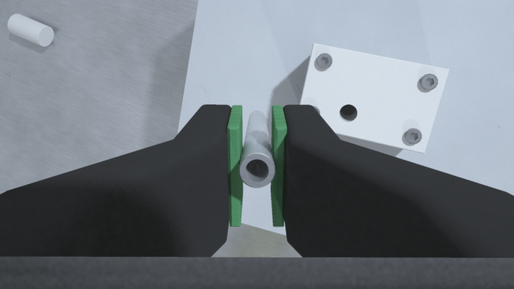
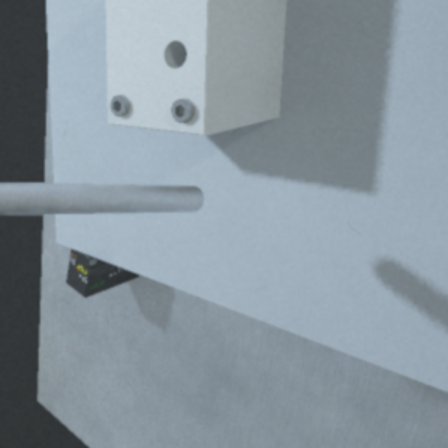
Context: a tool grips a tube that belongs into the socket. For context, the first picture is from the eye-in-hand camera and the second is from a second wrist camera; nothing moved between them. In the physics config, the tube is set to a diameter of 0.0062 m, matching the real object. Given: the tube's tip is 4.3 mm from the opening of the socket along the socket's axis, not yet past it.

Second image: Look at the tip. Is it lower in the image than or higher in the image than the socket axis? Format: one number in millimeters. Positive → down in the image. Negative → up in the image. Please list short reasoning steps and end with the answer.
Tip at [192, 198], socket at [175, 54]
Gap along the axis ≈ 4.3 mm
Pushed straight in, it lands at [204, 194]
Its miss has a component of 143.3 px down in the image
Scale that way ≈ 4.31 px/mm
Offset = 143.3 / 4.31 = 33.2 mm
Answer: 33.2
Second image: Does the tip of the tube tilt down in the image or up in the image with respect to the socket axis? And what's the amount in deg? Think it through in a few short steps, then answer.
Tip at [192, 198]
50 mm back along its center line: [12, 198]
If it were straight, that would be at [18, 255]
The difference has a component of 56.2 px up in the image
At about 5.24 px/mm, that's 56.2 / 5.24 = 10.7 mm
Its back end leans asin(10.7 / 50) = 12° that way, so its tip points down in the image
Answer: Down, 12°
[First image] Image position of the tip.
[257, 118]
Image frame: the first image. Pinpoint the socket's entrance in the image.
[348, 113]
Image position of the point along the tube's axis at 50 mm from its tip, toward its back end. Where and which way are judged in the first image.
[257, 139]
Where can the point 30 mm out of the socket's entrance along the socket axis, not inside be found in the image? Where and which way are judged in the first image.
[348, 123]
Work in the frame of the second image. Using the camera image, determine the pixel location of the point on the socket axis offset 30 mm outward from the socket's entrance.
[77, 69]
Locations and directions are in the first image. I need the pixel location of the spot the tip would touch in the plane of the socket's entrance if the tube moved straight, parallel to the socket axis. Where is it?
[259, 117]
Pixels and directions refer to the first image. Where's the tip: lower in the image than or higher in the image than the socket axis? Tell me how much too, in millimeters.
Lower, 2.3 mm
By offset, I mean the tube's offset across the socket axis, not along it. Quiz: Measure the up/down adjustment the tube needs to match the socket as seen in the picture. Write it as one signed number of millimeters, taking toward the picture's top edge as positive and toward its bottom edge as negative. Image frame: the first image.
+2.3 mm
